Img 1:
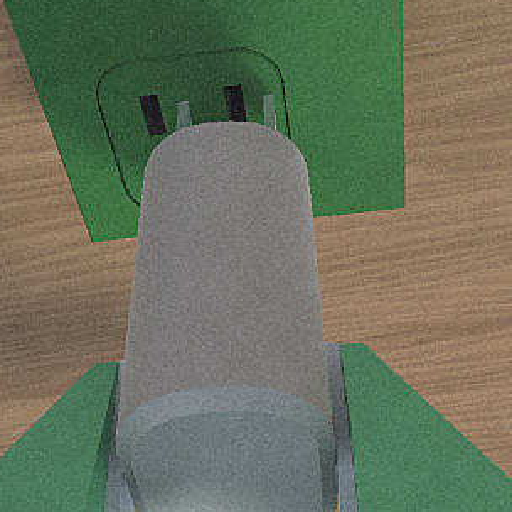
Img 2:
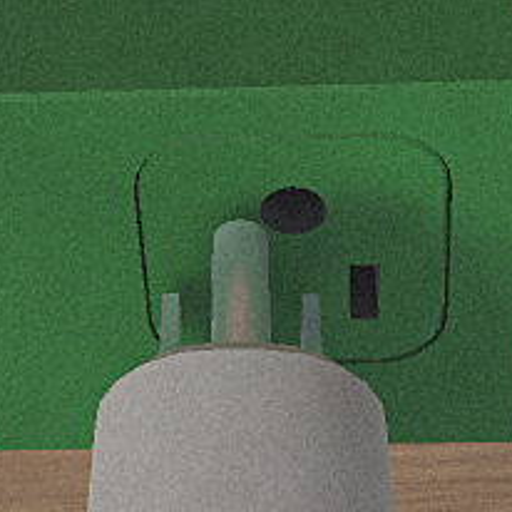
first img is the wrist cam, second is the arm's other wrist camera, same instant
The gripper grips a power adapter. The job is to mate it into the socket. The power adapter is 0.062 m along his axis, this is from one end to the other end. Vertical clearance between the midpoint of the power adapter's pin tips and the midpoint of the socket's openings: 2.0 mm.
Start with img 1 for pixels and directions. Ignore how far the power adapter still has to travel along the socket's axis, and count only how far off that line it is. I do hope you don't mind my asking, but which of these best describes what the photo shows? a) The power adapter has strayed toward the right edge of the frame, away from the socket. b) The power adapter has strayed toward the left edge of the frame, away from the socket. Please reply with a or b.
a
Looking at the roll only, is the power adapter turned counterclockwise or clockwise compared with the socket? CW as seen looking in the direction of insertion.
clockwise
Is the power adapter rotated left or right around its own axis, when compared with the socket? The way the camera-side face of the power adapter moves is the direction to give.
right
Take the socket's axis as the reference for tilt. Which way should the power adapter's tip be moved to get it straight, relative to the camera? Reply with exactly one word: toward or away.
toward
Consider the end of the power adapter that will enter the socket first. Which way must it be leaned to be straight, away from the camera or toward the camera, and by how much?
Toward the camera, 2°
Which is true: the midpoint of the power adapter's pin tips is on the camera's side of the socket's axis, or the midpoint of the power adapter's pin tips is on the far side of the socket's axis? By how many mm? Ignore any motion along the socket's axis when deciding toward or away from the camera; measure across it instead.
camera's side, 1 mm
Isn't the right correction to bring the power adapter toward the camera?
No
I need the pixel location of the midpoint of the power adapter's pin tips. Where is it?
(231, 141)
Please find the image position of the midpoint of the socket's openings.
(199, 137)
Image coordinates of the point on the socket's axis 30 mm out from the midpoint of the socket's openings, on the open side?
(196, 277)
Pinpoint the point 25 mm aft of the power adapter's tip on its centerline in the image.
(231, 252)
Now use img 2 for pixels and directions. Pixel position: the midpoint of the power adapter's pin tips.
(240, 276)
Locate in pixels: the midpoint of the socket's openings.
(295, 255)
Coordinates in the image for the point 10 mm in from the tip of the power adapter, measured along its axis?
(240, 384)
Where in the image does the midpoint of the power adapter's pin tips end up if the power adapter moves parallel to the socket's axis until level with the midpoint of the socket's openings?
(240, 257)
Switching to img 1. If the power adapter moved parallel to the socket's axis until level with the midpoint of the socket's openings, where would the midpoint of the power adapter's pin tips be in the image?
(231, 133)
